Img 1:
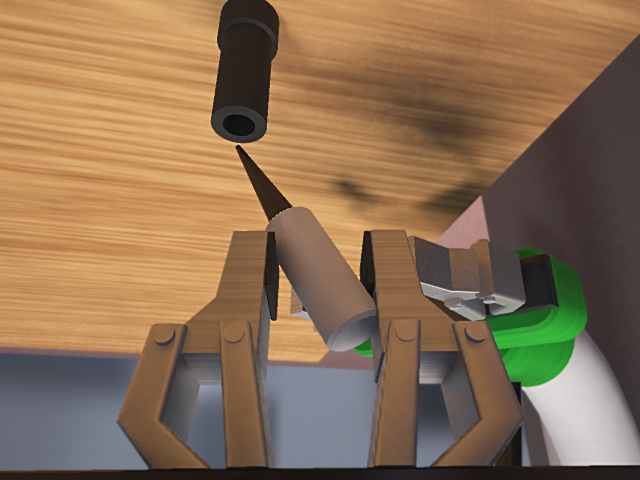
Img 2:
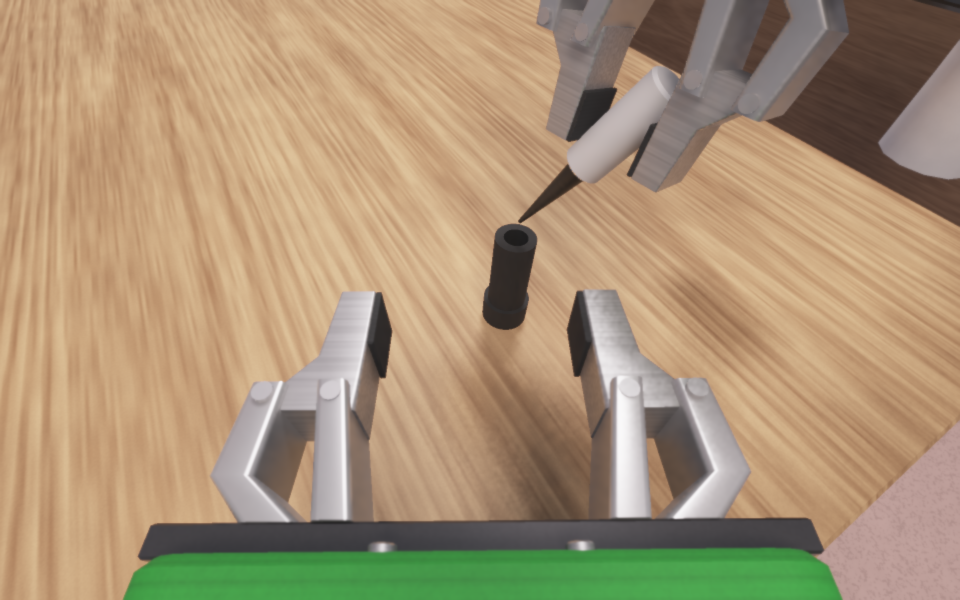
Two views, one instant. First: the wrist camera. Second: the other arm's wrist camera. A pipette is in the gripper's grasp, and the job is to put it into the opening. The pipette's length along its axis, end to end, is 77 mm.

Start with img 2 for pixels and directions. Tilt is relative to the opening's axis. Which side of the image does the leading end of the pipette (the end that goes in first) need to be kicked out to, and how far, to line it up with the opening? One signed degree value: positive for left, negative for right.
-28.8°
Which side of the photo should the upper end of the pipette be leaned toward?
The left.
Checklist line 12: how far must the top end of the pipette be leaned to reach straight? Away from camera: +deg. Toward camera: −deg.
9.8°
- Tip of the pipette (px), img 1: [237, 146]
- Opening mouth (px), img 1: [238, 125]
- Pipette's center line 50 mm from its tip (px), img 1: [305, 253]
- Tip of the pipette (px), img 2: [519, 221]
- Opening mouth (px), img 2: [516, 237]
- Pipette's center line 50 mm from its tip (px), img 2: [604, 146]
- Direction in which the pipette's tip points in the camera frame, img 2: [-0.50, 0.37, 0.78]
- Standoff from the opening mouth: 0.0092 m
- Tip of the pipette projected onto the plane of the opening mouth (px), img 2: [516, 237]
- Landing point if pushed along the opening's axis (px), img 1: [240, 125]
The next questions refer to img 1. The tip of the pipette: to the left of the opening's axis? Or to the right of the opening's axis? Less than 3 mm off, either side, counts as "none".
none
